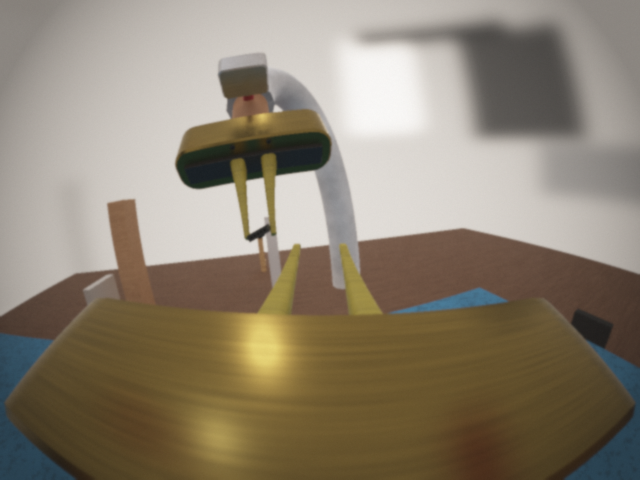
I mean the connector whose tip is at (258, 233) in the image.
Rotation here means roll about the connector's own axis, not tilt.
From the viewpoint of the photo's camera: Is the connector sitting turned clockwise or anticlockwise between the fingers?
anticlockwise

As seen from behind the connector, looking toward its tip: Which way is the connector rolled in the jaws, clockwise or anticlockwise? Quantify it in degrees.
clockwise, 20°

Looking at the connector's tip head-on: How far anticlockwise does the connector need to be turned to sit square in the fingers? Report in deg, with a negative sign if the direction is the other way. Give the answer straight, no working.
-20
